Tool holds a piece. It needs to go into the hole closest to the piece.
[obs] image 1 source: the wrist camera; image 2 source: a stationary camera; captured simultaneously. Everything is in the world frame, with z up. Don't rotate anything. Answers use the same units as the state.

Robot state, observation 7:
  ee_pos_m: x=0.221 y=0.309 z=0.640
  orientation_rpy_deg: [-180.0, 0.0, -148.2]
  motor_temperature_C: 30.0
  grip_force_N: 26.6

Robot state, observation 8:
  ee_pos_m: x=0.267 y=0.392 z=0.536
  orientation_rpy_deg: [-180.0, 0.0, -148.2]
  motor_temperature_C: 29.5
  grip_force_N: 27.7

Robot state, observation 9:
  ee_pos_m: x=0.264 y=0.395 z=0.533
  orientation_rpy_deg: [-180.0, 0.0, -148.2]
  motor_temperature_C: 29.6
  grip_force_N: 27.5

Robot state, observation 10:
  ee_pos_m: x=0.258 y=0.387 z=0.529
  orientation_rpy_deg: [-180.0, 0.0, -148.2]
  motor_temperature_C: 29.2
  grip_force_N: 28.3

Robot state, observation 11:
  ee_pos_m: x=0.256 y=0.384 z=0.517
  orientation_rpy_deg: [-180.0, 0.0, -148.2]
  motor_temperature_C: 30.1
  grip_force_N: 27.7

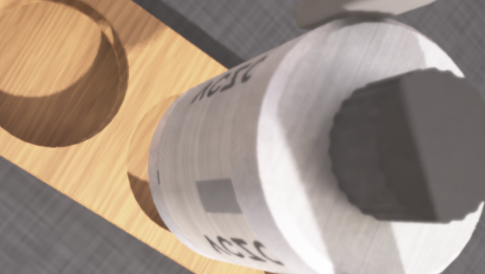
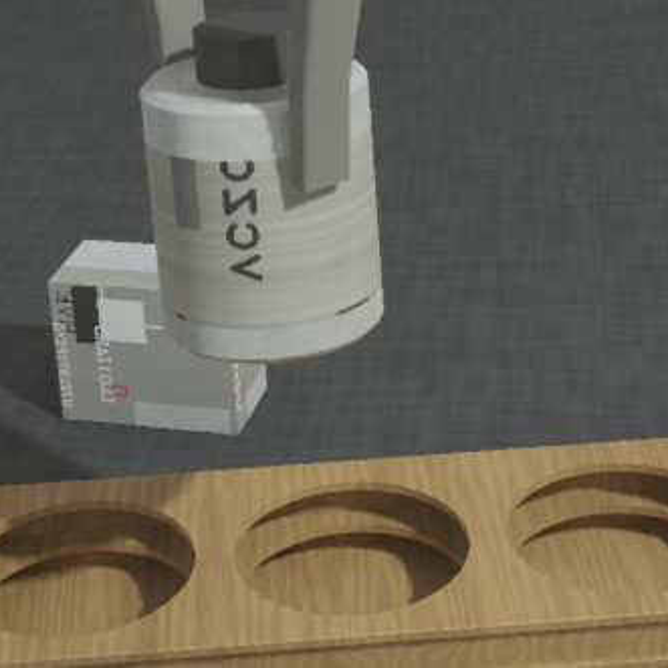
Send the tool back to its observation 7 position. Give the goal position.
x=0.221 y=0.309 z=0.640
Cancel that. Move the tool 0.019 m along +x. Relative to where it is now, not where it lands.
x=0.019 y=0.000 z=0.000
